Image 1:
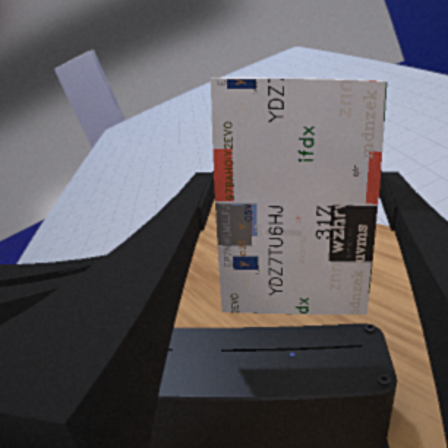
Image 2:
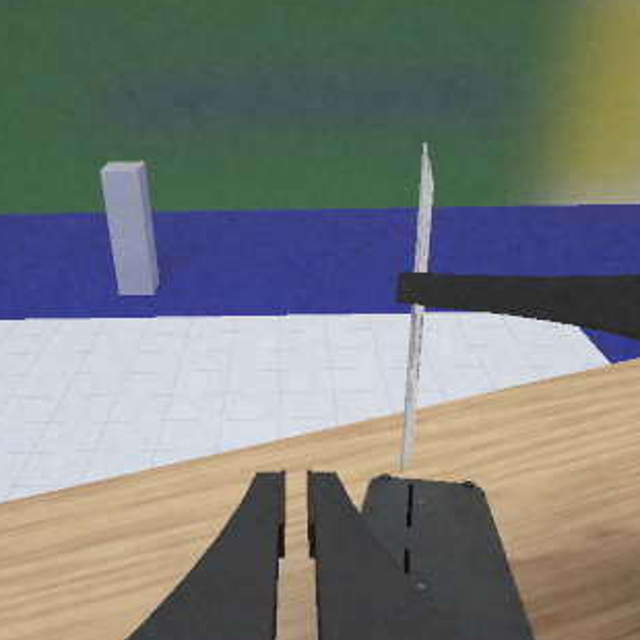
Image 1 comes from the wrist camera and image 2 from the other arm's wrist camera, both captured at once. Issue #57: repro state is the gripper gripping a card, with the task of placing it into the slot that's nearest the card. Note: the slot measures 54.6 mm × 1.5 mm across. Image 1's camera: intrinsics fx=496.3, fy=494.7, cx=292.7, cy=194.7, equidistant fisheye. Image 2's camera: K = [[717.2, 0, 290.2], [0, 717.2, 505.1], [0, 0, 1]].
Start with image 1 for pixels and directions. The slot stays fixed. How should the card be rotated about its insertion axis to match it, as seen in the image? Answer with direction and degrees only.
counterclockwise 2.7 degrees
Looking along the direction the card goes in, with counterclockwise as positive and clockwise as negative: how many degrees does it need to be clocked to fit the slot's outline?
2.7°
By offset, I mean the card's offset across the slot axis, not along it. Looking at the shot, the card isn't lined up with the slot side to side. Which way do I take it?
Left
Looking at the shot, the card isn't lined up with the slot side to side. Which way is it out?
Right
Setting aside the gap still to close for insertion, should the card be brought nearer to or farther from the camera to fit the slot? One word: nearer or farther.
nearer
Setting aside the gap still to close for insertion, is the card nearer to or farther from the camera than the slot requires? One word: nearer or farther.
farther
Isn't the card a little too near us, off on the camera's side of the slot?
No
